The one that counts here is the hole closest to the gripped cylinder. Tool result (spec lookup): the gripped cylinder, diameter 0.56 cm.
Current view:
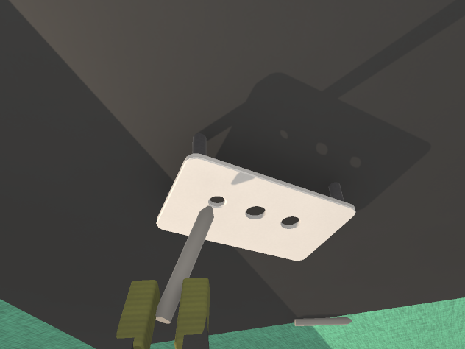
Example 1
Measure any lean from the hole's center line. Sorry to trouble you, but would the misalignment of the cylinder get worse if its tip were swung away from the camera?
No

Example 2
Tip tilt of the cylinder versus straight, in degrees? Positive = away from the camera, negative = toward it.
-4.9°

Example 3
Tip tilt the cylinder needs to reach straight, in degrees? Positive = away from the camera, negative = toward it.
+4.9°

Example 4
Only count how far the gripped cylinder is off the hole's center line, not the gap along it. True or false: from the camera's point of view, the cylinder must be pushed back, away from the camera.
True

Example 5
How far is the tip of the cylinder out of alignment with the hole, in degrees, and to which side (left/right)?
19.3 degrees, right

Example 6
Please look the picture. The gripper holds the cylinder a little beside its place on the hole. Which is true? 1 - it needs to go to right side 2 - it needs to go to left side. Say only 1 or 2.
1
